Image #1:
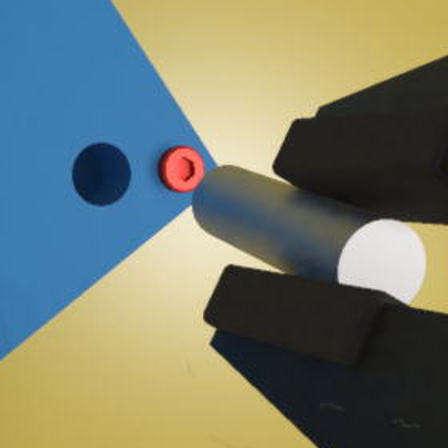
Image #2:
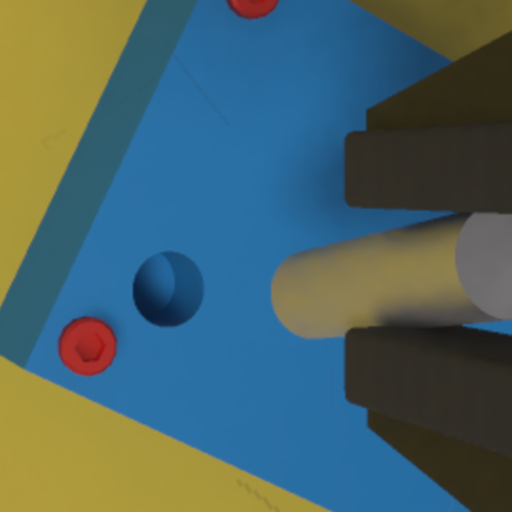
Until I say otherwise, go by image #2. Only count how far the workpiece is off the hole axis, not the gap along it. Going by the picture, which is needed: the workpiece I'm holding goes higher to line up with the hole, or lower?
lower
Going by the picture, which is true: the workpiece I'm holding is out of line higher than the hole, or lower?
higher
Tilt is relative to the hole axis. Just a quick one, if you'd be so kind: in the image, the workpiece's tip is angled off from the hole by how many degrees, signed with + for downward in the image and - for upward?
+9°
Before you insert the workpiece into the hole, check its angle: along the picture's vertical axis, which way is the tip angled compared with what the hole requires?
Down
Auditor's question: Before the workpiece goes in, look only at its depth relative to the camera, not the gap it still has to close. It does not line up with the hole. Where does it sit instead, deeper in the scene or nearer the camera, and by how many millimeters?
Nearer the camera, 0.6 mm
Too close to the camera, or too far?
Too close.
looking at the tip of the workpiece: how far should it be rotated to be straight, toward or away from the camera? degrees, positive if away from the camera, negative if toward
-2°
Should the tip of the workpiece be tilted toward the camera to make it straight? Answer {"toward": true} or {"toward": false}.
{"toward": true}
